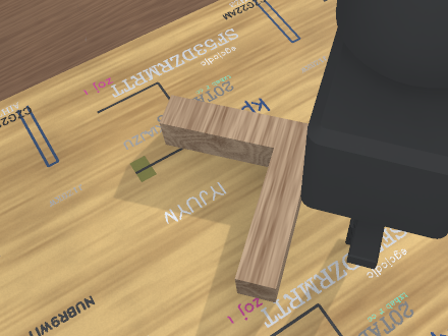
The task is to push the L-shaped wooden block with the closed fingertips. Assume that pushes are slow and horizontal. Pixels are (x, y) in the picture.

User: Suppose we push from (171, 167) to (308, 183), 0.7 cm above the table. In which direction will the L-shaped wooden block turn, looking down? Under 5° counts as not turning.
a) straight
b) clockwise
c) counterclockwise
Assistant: a
